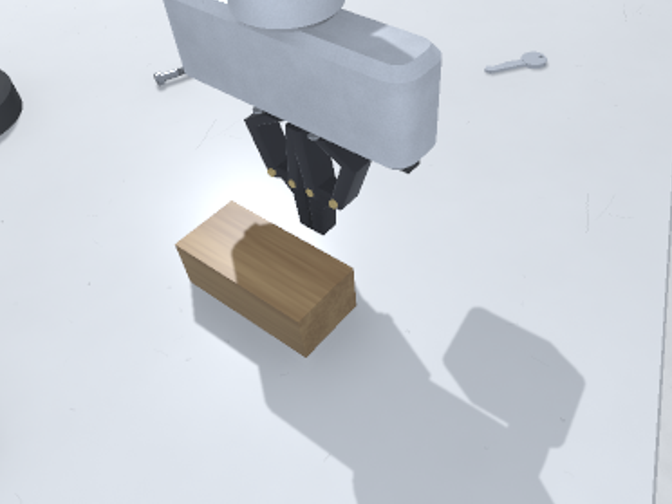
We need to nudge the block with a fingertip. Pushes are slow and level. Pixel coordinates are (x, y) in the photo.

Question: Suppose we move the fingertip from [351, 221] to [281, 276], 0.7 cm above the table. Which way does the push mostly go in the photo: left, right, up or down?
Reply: left

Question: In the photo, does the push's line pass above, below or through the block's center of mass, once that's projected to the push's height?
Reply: Through it

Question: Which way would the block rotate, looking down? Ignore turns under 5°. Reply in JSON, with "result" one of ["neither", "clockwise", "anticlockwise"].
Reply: {"result": "neither"}
